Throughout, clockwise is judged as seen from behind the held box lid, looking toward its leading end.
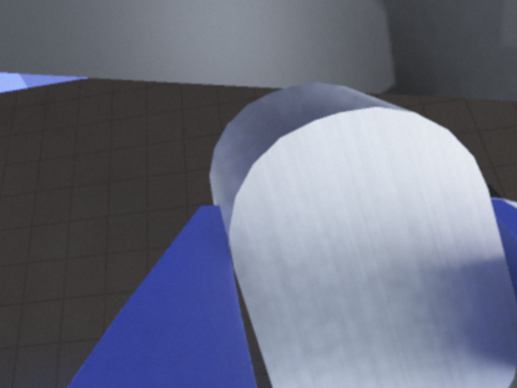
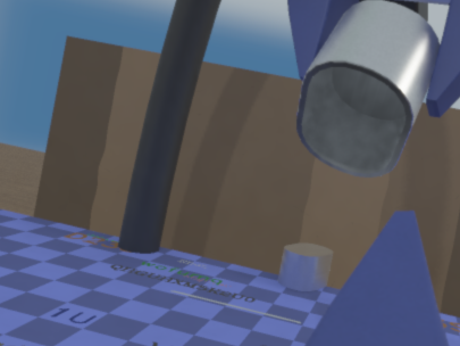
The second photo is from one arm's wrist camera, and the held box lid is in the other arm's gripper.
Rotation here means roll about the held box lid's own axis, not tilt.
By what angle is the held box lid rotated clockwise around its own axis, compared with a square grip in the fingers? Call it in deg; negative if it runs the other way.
-17.0
